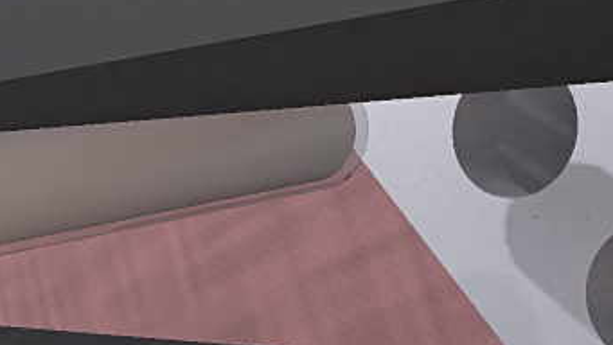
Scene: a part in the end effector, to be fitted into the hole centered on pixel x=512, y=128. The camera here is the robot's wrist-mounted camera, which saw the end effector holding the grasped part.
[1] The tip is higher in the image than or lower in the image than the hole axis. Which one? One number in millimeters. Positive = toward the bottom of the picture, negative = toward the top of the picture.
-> 0.6
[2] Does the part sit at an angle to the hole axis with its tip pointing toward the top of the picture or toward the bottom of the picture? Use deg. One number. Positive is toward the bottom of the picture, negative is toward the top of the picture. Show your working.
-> Tip at (320, 126)
30 mm back along its center line: (101, 165)
If it were straight, that would be at (86, 117)
The difference has a component of 46.7 px toward the bottom of the picture
At about 10.62 px/mm, that's 46.7 / 10.62 = 4.4 mm
Its back end leans asin(4.4 / 30) = 8° that way, so its tip points toward the top of the picture
Answer: -8
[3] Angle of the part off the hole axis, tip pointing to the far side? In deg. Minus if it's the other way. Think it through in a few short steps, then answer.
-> If it were straight, the part would be seen about 44° from end-on
It's seen about 40° from end-on
Its back end leans 44 - 40 = 4° to the near side, so its tip points to the far side
Answer: 4
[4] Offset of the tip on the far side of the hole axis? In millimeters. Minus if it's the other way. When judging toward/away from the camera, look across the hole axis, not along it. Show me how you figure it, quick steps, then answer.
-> Tip at (320, 126), hole at (512, 128)
Gap along the axis ≈ 15.4 mm
Pushed straight in, it lands at (425, 130)
Its miss has a component of 86.1 px to the far side
Scale that way ≈ 8.31 px/mm
Offset = 86.1 / 8.31 = 10.4 mm
Answer: 10.4
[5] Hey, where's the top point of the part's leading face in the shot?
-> (318, 69)
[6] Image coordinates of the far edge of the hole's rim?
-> (452, 126)
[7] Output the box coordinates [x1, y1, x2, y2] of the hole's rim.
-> [452, 58, 577, 198]
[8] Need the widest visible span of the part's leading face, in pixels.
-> 113
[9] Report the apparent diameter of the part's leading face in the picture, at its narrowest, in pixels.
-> 93
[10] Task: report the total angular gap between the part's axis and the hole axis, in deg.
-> 9
